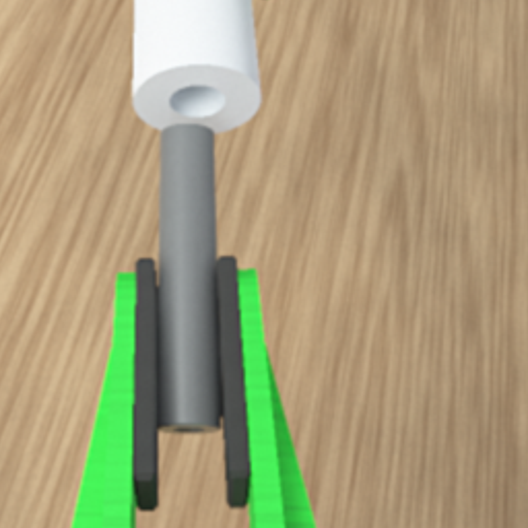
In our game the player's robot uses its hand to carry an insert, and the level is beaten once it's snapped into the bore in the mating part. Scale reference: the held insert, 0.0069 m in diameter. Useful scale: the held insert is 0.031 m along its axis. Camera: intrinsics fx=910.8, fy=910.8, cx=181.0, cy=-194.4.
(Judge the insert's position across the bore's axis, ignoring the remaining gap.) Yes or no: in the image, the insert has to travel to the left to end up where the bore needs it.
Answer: No
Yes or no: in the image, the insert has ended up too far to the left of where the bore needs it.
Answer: Yes
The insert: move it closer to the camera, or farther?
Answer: Closer
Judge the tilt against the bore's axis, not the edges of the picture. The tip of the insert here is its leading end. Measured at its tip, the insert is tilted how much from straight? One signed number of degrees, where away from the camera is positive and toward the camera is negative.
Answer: -9.0°
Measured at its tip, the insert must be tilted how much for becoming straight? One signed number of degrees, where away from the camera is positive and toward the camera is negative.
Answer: +9.0°
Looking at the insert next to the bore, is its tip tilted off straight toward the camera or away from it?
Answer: Its tip is tilted off toward the camera.
